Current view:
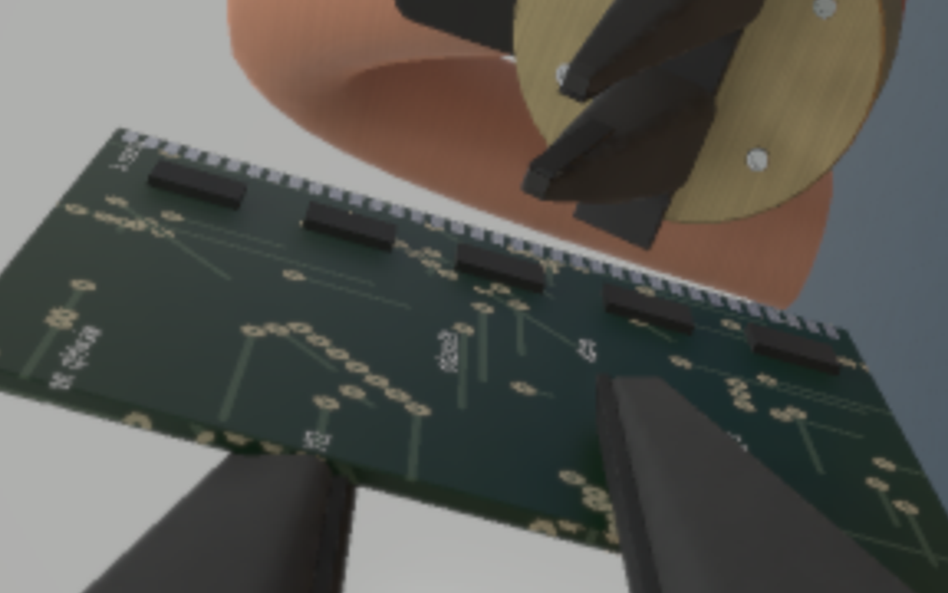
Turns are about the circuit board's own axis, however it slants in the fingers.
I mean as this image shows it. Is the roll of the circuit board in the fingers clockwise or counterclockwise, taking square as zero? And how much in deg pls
18 degrees clockwise

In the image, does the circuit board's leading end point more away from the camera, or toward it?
Away

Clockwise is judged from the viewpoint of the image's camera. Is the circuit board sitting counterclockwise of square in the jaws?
No

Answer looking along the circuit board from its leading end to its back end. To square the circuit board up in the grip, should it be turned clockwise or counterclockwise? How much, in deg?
18 degrees clockwise
